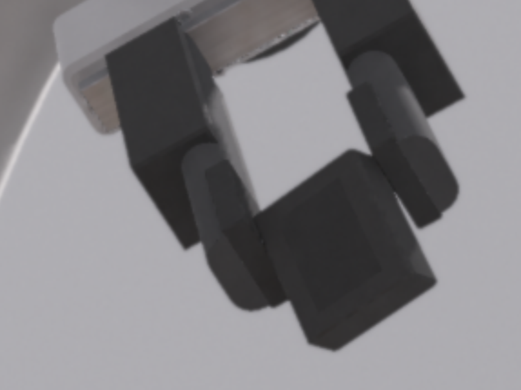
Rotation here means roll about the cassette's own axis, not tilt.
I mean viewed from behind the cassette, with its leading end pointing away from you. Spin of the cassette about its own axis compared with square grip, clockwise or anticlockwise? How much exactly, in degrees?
18 deg clockwise
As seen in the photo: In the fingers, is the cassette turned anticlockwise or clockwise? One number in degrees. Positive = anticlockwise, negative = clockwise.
18
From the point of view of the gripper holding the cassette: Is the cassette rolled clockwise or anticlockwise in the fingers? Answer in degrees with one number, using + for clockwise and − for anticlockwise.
18
